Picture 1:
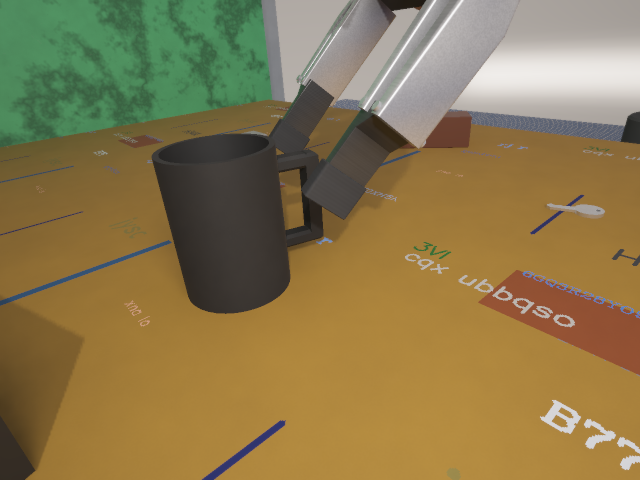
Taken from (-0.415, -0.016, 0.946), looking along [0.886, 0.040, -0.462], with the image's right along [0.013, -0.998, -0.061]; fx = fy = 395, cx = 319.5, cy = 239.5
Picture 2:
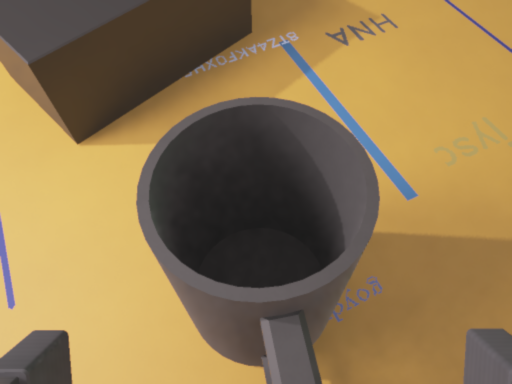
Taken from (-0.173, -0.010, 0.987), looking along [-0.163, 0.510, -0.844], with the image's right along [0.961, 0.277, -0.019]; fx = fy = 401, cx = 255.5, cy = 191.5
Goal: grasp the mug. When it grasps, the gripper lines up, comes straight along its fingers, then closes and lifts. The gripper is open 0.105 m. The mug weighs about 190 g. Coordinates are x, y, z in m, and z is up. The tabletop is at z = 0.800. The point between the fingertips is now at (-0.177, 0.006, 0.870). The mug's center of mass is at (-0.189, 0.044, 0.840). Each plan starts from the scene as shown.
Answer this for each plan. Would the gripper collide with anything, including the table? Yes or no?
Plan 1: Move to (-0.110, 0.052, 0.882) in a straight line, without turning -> Yes
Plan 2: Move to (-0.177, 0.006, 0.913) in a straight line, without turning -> No
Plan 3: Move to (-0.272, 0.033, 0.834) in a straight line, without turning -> Yes
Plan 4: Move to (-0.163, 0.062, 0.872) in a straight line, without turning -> Yes
